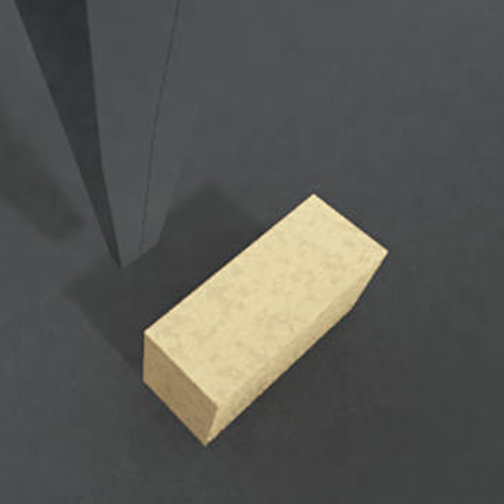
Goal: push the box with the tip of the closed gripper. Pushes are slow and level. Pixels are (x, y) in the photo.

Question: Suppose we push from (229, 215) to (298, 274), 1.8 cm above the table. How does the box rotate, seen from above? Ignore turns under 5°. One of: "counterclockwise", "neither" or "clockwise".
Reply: clockwise
